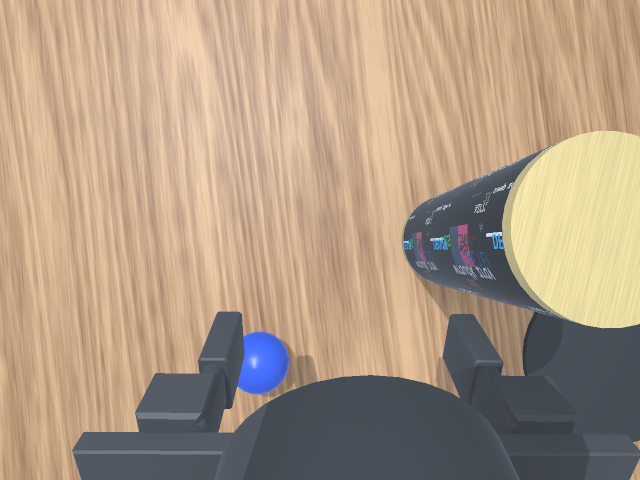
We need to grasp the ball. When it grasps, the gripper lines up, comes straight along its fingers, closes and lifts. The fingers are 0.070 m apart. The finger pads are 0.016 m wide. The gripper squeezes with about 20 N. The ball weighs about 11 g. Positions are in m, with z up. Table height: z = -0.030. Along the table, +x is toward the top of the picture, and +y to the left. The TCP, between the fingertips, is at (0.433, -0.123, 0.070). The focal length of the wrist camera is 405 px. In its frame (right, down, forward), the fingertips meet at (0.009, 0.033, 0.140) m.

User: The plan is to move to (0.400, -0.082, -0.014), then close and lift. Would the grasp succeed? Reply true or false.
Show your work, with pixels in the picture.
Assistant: Open fingertips: (194, 364) and (322, 365)
Their height above the table: 0.016 m
Way in: clear.
The fingers overlap it by 0.016 m from their tips.
Width at the pads: 0.032 m
Once gripped, the pads press on it head-on.
Weight: about 11 g
Center of mass: (258, 362)
The pads can hold that.
Answer: true
